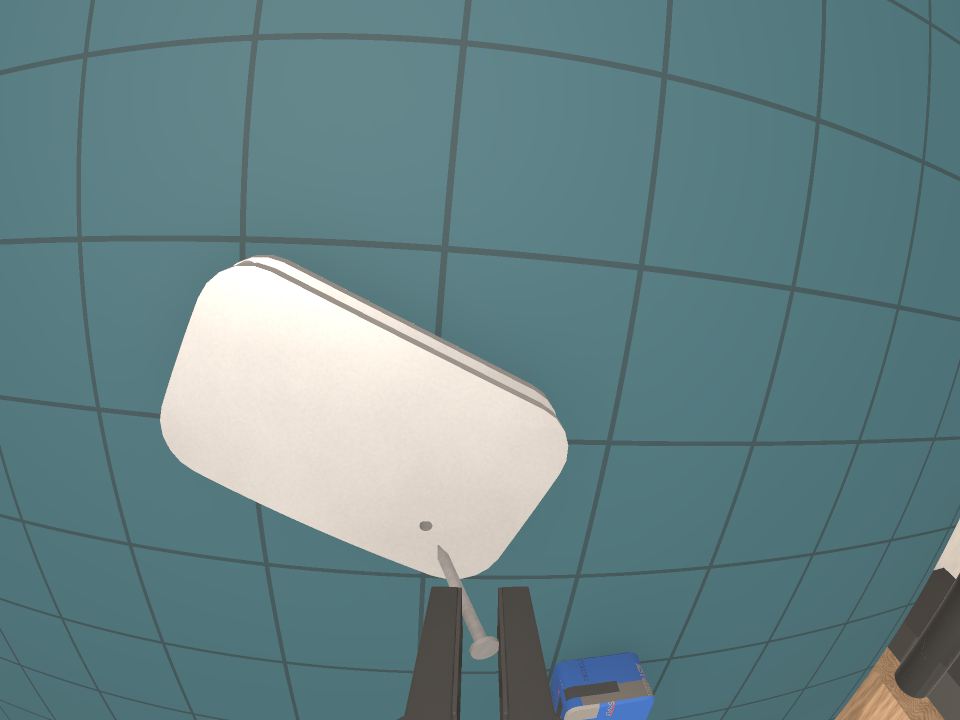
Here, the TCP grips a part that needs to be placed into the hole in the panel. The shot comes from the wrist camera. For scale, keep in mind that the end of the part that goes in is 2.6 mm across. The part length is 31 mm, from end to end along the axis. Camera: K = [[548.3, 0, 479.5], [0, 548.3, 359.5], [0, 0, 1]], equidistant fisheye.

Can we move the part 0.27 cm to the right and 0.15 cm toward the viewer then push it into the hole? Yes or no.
No. That move goes the wrong way. Swing the part's back end 15 degrees to the left and 4 degrees toward the viewer, pivoting on its leading end. Shift the part 0.27 cm to the left and 0.15 cm toward the viewer. Then push it straight in.
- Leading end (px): [438, 545]
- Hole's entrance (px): [425, 525]
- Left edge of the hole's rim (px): [419, 526]
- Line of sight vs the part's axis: 45 degrees
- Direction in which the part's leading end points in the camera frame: [-0.34, -0.39, 0.86]
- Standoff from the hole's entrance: 0.56 cm
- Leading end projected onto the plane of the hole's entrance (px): [437, 530]
